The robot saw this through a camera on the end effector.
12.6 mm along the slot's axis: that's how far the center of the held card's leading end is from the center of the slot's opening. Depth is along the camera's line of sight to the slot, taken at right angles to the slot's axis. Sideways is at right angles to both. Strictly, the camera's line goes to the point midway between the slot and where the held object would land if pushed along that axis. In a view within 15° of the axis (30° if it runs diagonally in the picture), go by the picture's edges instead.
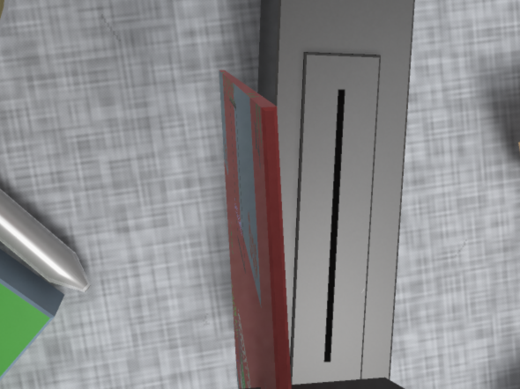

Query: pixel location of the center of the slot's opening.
(334, 229)
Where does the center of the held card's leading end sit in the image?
(230, 227)
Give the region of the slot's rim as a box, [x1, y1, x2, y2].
[324, 94, 344, 357]
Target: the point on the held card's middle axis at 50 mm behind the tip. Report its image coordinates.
(251, 334)
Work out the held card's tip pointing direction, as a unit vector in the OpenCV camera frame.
[-0.16, -0.10, 0.98]
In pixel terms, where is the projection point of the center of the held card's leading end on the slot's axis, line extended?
(346, 250)
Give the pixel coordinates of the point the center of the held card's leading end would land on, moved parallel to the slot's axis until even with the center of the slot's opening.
(227, 208)
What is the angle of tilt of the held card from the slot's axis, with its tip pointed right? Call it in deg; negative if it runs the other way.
-1
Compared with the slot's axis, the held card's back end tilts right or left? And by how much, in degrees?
right, 1°
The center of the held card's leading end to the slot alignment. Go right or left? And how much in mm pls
right, 17.3 mm
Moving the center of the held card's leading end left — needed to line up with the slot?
no
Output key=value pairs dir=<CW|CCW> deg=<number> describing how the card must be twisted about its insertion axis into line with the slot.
dir=CW deg=5
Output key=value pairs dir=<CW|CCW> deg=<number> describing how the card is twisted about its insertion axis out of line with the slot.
dir=CCW deg=5
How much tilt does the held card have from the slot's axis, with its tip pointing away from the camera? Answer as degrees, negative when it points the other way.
3
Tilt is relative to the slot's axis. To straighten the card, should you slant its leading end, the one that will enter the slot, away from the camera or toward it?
toward
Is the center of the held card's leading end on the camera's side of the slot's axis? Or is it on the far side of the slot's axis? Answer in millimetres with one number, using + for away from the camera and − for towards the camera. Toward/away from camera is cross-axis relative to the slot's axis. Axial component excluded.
-11.8
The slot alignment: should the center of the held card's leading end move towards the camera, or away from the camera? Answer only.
away
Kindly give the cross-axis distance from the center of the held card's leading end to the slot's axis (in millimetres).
21.0 mm
